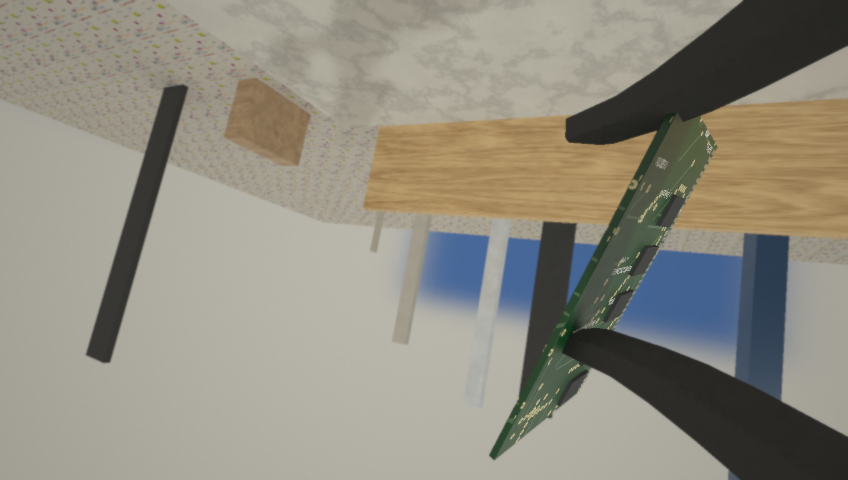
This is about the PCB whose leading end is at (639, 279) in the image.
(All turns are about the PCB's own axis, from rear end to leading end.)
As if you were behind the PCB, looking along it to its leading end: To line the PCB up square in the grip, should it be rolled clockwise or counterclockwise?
counterclockwise
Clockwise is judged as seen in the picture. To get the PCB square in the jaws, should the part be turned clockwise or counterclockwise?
counterclockwise
